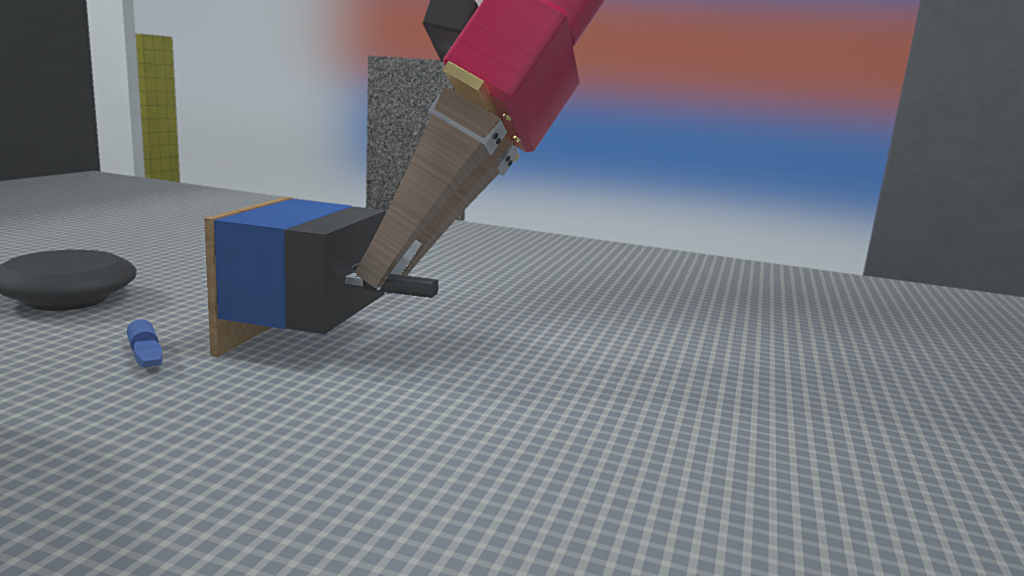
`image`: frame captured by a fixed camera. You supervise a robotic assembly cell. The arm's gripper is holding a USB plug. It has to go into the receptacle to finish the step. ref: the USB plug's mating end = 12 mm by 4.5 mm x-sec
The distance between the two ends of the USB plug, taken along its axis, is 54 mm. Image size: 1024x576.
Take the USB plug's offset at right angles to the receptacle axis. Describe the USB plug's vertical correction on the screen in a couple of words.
Move it up
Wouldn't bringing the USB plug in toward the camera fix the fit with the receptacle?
No
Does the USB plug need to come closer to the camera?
No.
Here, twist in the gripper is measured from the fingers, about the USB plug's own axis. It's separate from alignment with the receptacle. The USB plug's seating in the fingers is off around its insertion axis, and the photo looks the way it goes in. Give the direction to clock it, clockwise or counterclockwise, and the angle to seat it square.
clockwise, 22°
